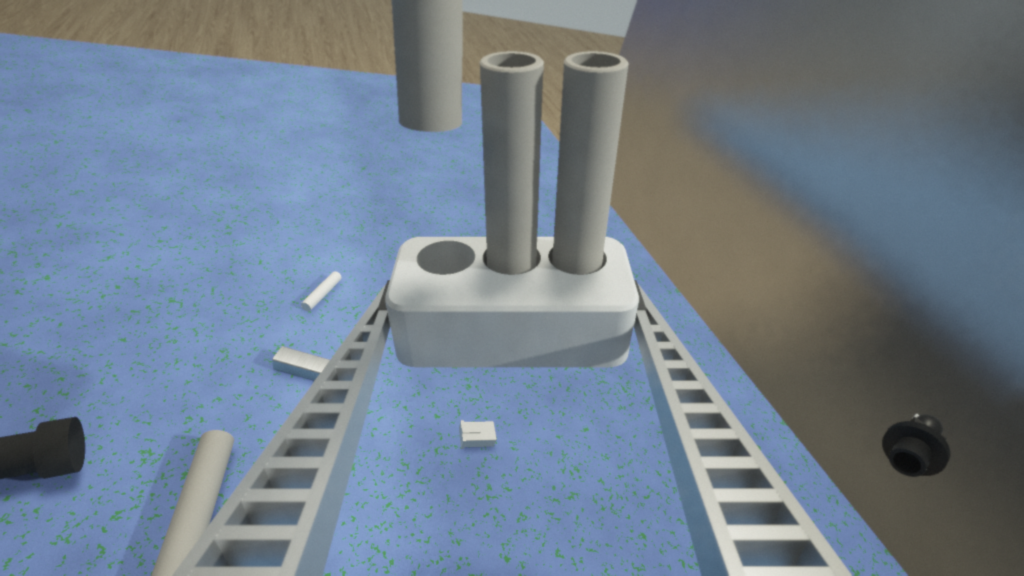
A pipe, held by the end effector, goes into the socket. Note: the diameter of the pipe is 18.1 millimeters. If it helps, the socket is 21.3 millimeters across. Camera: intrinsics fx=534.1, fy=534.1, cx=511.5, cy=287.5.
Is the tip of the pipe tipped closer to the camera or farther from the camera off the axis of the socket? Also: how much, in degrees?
closer, 4°

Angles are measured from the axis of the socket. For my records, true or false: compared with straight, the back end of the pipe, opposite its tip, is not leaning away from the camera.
False

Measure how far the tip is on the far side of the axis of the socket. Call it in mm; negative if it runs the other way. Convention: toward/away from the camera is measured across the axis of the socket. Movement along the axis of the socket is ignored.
-7

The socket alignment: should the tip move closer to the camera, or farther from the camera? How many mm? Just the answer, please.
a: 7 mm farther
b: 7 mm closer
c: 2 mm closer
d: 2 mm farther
a

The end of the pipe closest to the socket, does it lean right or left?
It leans left.

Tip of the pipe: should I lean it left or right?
Right.

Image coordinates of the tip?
(430, 121)

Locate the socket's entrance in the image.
(446, 256)

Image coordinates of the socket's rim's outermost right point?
(475, 254)

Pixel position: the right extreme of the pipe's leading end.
(461, 122)

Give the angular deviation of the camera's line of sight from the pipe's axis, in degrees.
73°

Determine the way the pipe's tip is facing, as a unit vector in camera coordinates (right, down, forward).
[-0.06, 0.83, 0.56]

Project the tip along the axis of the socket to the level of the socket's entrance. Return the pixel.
(444, 268)

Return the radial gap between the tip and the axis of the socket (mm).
7 mm
